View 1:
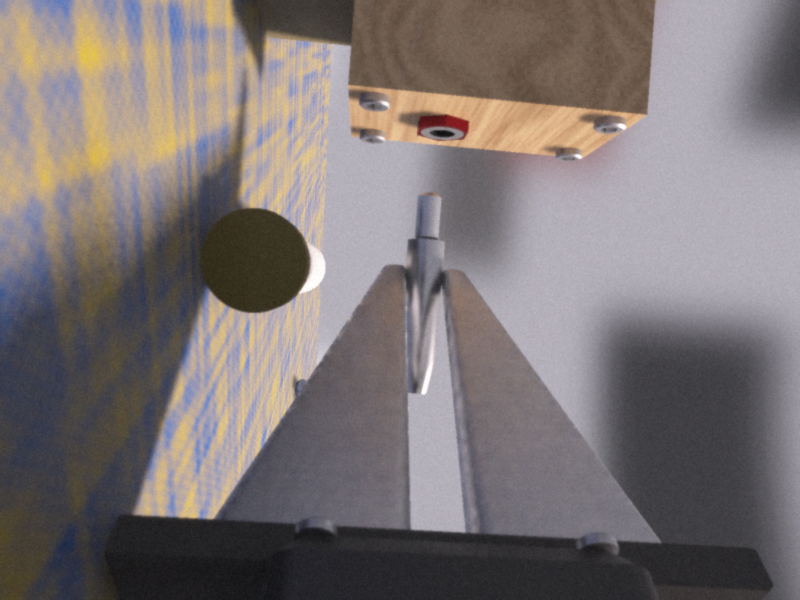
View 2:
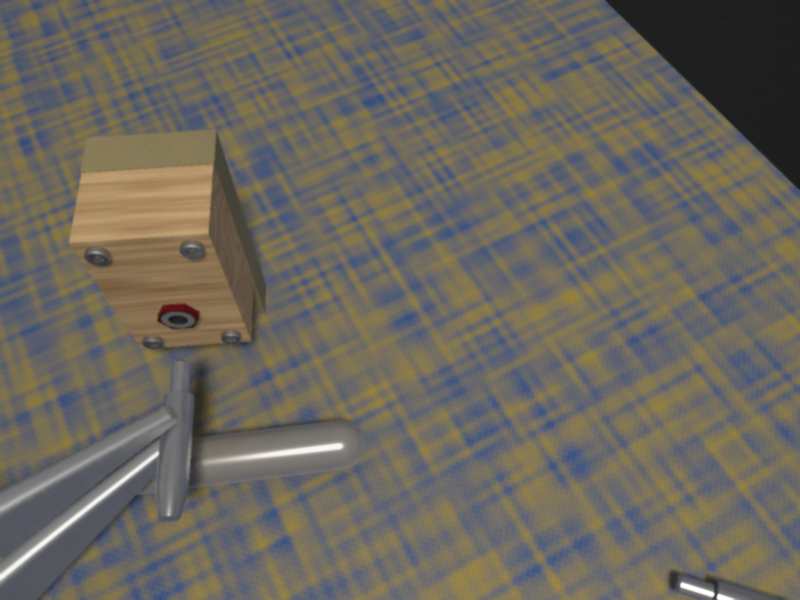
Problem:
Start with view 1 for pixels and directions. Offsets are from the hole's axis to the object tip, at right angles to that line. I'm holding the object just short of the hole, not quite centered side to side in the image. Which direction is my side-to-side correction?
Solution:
Rightward.

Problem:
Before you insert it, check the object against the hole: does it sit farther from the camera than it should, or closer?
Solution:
Farther

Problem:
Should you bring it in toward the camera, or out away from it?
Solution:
In toward the camera
